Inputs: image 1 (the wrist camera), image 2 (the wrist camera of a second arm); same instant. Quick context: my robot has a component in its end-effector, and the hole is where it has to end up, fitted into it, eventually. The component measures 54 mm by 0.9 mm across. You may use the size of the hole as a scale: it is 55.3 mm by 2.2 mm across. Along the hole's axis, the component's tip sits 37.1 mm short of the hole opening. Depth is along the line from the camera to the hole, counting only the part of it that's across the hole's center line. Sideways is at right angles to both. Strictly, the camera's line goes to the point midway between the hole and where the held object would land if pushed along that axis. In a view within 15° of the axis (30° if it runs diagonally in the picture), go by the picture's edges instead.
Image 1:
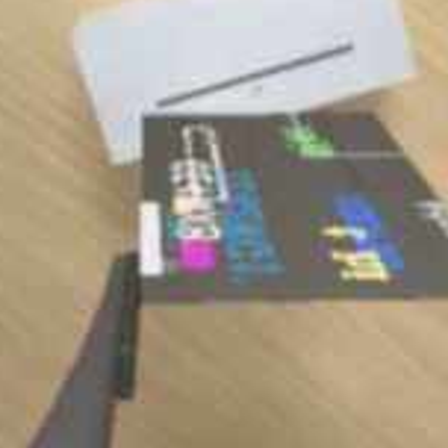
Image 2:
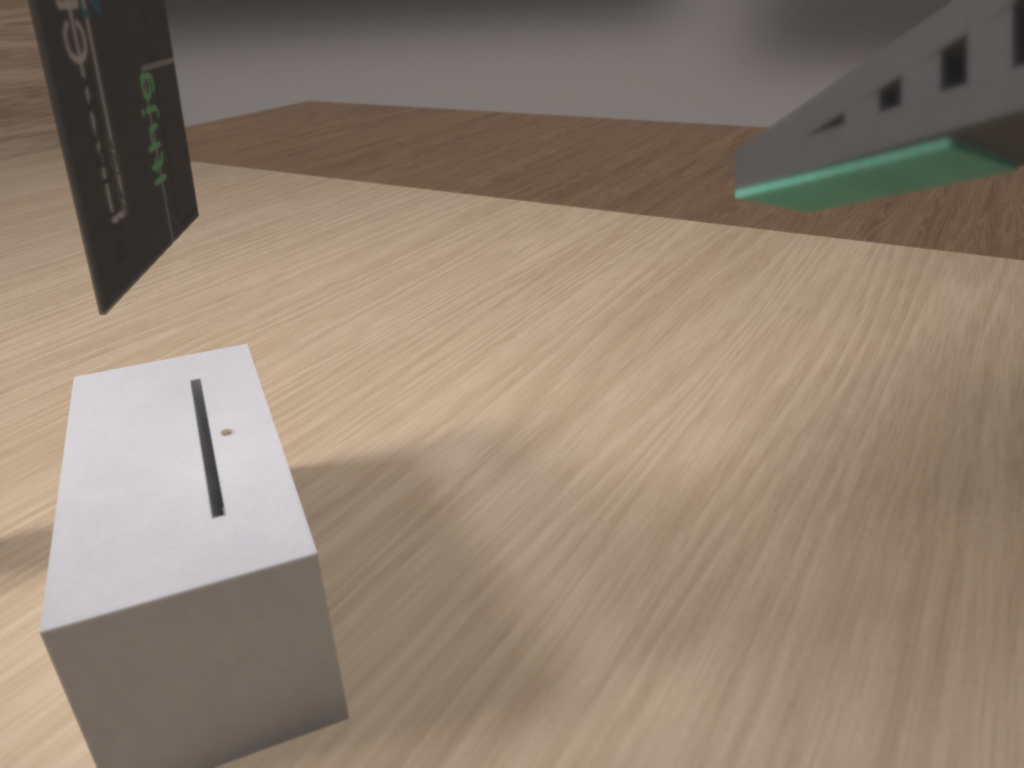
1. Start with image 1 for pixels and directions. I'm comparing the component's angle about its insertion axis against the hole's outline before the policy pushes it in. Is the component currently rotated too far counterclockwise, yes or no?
No.
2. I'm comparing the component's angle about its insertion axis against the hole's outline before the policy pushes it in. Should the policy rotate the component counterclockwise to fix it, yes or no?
Yes.
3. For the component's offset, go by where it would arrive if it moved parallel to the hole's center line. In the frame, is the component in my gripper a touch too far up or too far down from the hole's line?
down
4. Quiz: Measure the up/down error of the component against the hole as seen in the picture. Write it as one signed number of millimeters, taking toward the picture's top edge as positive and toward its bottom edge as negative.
-0.8 mm
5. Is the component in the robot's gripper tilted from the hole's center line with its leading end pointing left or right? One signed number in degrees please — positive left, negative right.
1
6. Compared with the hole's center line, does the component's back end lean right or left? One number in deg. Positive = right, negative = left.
1
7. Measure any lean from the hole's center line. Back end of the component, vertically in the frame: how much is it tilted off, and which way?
3°, down
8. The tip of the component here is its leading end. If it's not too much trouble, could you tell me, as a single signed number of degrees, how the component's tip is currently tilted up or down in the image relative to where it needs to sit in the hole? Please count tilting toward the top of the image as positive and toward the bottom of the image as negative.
+3°
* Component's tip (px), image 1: [257, 114]
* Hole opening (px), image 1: [254, 76]
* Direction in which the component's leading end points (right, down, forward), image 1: [-0.03, -0.36, 0.93]
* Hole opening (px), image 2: [205, 437]
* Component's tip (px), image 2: [158, 257]
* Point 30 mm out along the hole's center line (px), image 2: [168, 291]
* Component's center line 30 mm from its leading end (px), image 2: [122, 65]
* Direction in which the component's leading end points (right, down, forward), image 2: [-0.01, 0.90, 0.44]
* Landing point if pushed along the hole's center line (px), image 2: [206, 444]
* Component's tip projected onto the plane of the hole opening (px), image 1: [244, 79]
